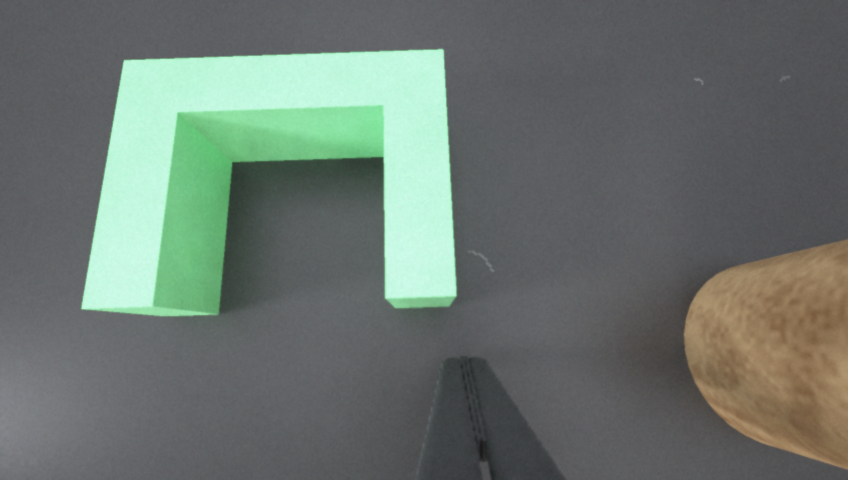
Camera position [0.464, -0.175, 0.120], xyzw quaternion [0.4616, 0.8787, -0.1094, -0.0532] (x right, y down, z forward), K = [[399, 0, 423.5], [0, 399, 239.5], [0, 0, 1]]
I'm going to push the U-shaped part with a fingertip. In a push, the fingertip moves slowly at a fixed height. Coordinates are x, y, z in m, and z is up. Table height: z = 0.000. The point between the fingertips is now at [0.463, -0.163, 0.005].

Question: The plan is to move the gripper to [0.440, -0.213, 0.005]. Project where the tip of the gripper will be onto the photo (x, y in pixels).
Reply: [368, 199]

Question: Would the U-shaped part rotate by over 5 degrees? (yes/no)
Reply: yes

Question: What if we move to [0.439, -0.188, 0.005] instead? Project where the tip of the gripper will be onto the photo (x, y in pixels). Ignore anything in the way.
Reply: [438, 241]

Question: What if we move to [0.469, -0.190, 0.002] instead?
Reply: [372, 321]

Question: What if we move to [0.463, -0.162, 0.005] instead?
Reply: [464, 364]
